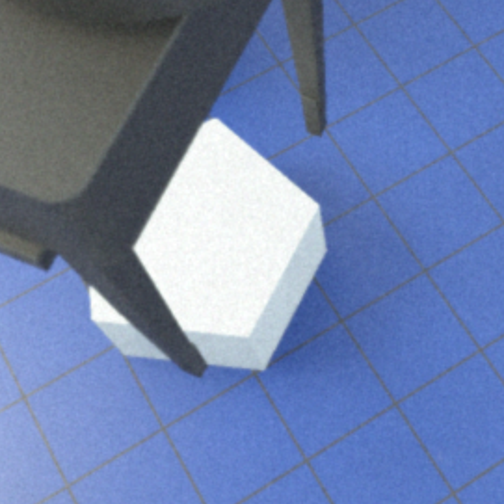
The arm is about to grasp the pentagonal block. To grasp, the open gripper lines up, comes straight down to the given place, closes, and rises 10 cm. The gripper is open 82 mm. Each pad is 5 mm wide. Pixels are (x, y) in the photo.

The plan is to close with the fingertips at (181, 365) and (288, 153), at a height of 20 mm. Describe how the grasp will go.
It's held firmly, and lifts cleanly.
